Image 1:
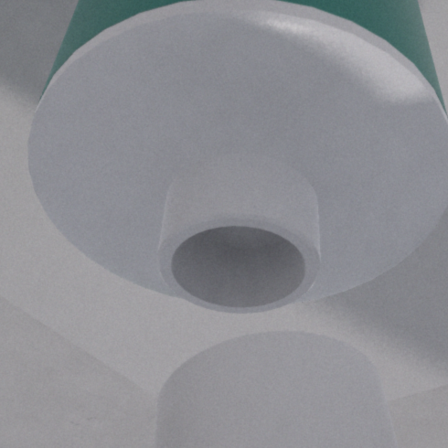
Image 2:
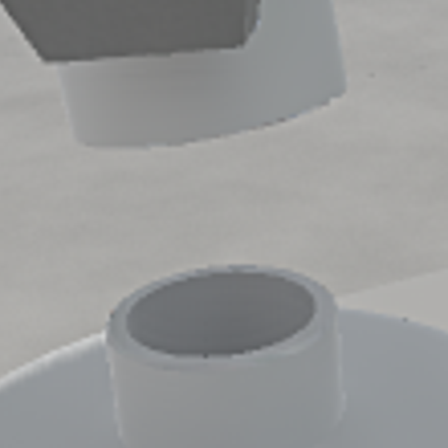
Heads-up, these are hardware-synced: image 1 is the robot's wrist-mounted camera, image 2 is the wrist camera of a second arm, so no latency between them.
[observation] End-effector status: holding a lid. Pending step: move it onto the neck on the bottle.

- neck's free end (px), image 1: (238, 269)
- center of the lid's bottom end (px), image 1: (270, 403)
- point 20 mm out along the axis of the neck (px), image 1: (230, 405)
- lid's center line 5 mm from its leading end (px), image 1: (274, 442)
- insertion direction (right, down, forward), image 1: [0.00, -0.67, 0.74]
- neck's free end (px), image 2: (221, 312)
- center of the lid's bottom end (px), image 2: (211, 110)
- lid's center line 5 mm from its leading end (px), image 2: (201, 60)
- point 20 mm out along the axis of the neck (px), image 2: (202, 125)
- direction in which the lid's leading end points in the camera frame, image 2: [0.16, 0.94, 0.29]
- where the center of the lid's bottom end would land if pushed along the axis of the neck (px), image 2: (229, 291)
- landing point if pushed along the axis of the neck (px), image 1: (272, 269)

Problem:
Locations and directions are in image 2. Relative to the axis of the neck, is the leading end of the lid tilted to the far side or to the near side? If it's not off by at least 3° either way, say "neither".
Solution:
near side

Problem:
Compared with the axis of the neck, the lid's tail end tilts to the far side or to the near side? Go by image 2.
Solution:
far side

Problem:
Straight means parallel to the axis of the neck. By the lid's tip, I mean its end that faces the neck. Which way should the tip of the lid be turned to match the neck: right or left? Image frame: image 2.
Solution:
Left

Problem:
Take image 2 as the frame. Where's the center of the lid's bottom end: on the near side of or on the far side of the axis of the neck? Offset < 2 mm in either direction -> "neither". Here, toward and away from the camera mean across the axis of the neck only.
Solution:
far side

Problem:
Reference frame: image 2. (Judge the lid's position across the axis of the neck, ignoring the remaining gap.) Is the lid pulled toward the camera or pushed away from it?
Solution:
pushed

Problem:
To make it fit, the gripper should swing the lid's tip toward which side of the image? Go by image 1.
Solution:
Right

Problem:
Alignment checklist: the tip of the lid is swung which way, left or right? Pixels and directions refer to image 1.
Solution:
left
